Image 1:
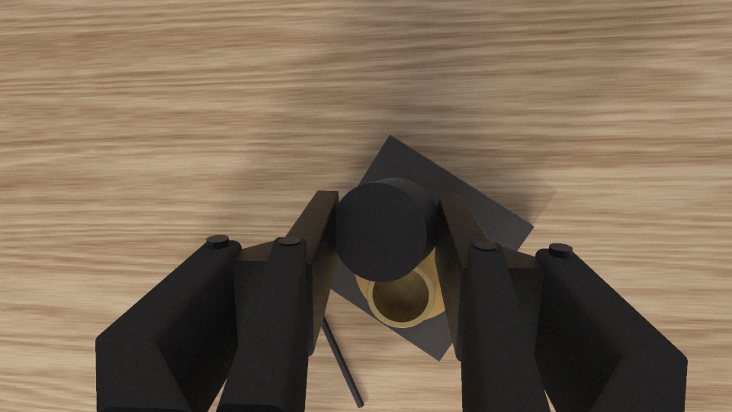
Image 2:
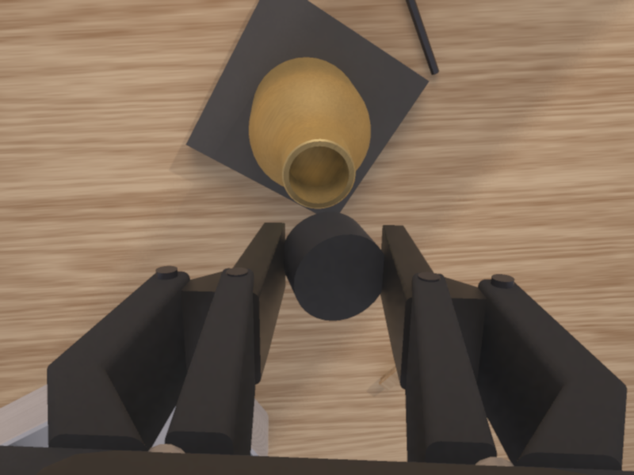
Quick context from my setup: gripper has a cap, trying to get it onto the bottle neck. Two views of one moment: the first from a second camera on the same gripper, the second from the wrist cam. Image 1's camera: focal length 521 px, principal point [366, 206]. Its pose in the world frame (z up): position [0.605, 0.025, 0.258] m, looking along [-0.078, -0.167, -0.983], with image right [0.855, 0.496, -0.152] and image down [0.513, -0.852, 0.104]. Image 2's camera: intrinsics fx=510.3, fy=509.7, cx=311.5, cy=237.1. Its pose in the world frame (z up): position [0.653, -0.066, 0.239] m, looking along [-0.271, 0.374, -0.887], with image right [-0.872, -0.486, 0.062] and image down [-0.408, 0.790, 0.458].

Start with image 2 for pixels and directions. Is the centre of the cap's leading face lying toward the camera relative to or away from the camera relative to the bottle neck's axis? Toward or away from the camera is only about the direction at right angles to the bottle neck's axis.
away
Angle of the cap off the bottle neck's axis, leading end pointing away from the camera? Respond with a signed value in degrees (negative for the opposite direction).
0
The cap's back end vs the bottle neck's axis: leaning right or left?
right
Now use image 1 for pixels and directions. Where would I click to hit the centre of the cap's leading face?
[395, 223]
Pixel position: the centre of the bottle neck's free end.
[400, 294]
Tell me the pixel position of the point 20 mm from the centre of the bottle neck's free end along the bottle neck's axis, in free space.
[394, 313]
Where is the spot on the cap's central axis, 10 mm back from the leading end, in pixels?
[385, 228]
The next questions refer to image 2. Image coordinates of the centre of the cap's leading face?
[324, 252]
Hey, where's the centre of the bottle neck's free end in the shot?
[318, 175]
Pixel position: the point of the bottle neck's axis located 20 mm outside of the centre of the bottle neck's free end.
[324, 201]
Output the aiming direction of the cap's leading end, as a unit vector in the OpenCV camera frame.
[-0.26, -0.41, 0.87]
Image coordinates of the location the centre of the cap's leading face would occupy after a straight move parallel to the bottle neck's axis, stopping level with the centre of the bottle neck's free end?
[323, 245]
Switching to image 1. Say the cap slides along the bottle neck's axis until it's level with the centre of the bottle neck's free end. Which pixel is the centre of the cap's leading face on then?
[397, 220]
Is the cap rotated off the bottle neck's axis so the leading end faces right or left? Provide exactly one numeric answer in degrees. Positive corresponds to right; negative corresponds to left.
12
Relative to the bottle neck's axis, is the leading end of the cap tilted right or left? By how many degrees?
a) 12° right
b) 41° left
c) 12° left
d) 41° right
a
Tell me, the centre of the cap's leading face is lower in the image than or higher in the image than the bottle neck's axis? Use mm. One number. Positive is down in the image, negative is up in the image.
-25
